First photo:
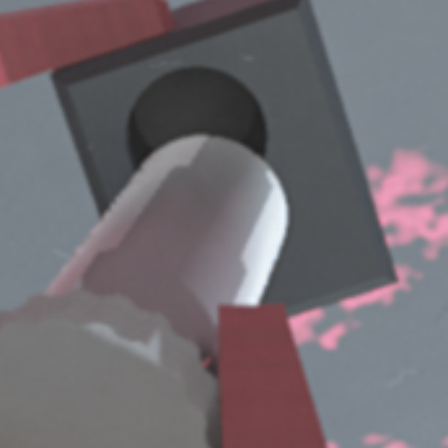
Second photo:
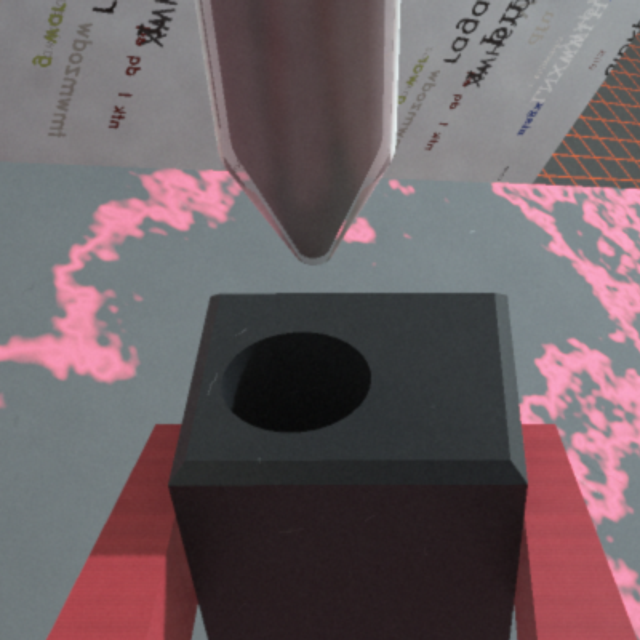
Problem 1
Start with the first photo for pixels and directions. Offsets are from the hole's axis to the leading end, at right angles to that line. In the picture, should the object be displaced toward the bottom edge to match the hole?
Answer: No

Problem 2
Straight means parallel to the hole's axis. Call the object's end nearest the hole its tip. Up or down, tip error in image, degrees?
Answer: Up 6°

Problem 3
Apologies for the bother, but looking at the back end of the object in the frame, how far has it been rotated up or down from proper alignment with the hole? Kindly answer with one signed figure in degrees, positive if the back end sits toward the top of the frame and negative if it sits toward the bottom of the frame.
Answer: -6°

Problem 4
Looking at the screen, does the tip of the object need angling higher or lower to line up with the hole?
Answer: Lower

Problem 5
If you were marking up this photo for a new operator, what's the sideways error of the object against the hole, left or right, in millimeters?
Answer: Right, 3.5 mm

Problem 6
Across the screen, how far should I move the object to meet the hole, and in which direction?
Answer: 3.5 mm to the left

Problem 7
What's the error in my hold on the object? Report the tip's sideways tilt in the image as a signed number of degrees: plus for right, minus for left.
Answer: 10°

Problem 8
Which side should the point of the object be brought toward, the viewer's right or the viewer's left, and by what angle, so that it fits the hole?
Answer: The viewer's left, 10°
